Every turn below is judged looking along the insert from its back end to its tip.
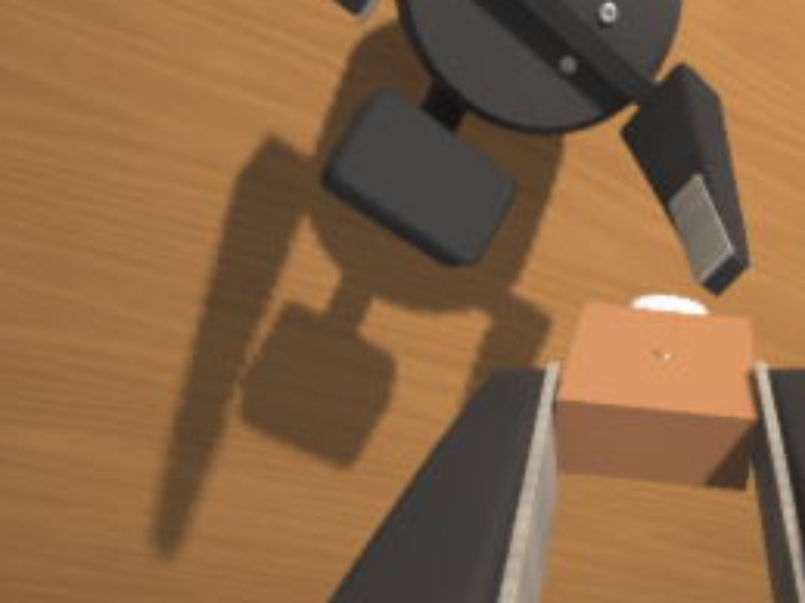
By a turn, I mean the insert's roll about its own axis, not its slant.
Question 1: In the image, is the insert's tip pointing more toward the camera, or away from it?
Away
